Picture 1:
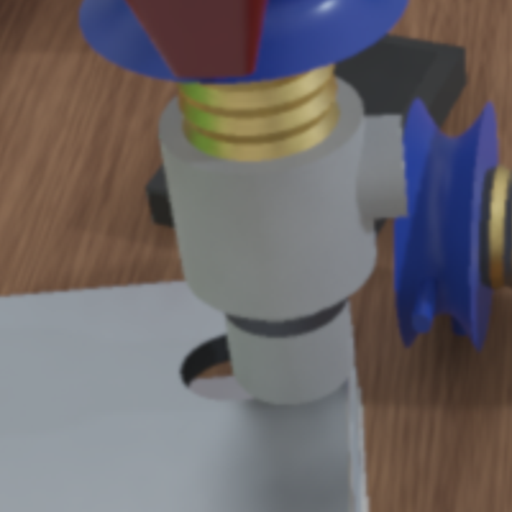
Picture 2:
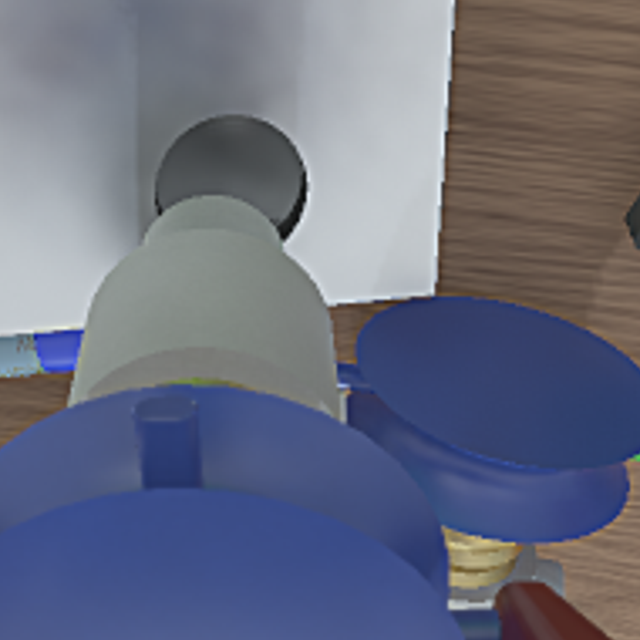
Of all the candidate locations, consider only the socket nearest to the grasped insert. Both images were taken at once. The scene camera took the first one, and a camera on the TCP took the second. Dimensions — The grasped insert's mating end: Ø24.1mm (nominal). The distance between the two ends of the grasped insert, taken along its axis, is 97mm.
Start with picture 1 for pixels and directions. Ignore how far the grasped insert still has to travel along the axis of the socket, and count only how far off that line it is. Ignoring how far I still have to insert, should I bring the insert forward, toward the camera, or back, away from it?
I should bring it back.
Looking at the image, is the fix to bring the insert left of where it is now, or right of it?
The fix is to bring it left.
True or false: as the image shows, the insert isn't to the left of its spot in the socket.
True
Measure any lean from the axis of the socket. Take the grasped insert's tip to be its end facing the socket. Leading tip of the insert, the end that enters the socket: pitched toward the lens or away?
Away
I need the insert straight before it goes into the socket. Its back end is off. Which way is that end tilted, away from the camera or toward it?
Toward the camera.
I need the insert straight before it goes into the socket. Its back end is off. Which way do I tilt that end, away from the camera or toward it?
Away from the camera.
